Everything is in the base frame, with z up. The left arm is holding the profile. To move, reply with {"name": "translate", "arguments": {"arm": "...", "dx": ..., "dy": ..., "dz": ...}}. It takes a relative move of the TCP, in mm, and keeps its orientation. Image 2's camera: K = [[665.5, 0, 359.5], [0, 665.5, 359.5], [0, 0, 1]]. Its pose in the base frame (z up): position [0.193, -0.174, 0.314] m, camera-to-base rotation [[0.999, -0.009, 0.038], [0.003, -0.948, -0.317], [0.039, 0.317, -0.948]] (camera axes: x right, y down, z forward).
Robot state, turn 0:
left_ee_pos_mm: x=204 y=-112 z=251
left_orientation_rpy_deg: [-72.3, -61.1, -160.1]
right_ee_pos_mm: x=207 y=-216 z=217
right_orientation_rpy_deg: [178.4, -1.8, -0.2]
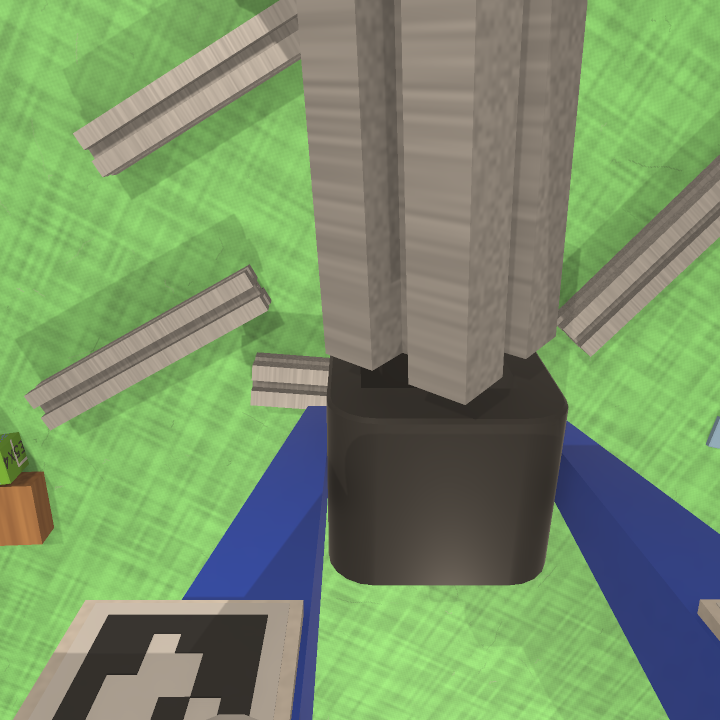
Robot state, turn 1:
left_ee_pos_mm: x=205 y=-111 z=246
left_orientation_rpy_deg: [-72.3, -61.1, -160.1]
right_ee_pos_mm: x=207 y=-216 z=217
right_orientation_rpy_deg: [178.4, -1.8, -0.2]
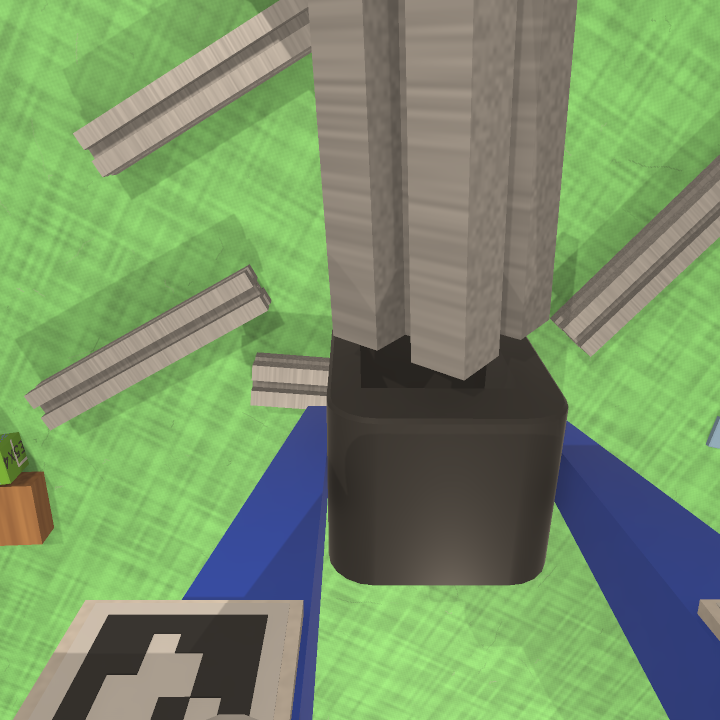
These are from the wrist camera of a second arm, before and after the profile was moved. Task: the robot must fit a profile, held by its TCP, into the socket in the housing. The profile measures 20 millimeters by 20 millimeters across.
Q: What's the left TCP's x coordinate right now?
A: 205
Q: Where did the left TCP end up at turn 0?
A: x=204 y=-112 z=251
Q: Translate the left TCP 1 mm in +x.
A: {"name": "translate", "arguments": {"arm": "left", "dx": 1, "dy": 0, "dz": 0}}
